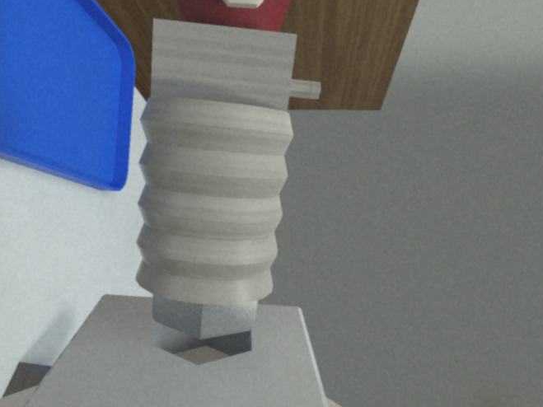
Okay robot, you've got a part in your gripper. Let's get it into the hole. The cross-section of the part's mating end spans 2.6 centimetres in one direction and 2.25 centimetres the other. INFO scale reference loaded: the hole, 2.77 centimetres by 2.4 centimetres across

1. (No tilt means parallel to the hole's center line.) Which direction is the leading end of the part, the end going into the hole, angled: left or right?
left

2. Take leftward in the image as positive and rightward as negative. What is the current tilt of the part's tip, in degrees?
2°

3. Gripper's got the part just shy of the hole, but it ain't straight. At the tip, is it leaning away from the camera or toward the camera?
Toward

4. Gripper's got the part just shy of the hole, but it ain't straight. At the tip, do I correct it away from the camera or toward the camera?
Away

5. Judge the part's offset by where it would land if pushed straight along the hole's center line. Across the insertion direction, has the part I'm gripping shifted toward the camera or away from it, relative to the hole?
It has shifted toward the camera.

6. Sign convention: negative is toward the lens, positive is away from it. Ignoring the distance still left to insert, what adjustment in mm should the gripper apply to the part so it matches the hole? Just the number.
4

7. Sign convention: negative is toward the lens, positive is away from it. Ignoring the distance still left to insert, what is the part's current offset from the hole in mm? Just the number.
-4
